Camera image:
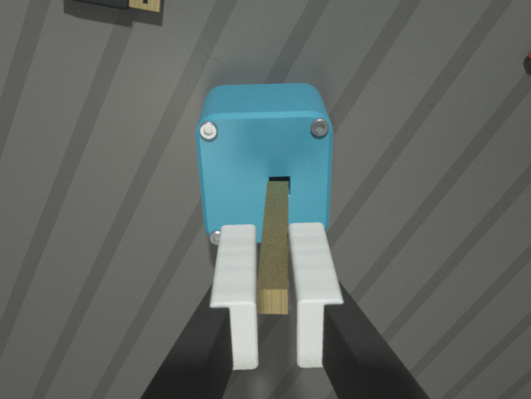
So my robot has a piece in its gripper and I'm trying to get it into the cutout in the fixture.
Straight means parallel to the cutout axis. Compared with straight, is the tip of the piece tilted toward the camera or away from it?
The tip is tilted 2° away from the camera.
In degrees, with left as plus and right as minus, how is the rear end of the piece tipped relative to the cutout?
+3°
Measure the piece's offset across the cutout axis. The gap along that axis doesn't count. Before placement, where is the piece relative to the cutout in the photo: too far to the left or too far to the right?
It's too far to the left.
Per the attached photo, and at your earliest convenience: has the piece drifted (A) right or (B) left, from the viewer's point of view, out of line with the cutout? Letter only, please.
B
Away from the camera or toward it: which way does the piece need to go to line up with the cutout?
away
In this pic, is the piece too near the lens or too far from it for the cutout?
Too near
